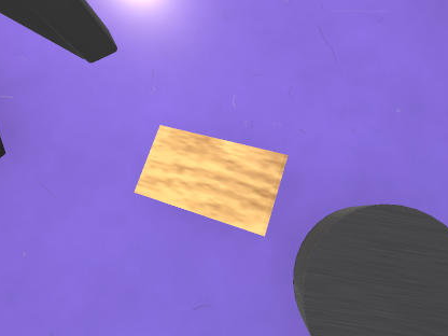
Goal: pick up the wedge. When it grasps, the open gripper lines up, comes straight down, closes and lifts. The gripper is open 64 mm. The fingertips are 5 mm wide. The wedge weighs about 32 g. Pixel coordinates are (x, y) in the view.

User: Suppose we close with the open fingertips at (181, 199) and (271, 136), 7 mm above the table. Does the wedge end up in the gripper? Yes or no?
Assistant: No
